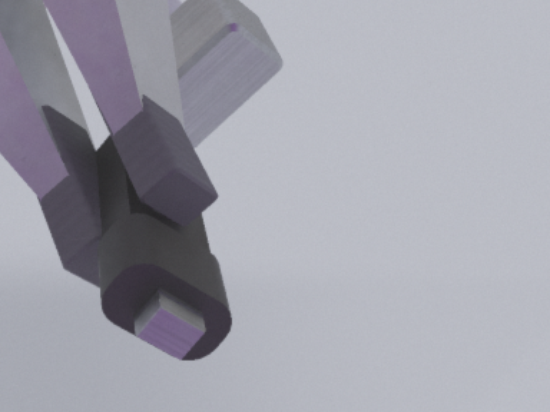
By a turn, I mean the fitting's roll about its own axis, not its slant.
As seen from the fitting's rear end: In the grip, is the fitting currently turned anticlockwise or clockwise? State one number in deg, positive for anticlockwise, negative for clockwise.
-9

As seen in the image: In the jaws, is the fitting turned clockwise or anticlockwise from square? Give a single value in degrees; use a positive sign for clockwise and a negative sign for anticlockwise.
-9

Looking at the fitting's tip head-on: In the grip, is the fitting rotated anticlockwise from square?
yes
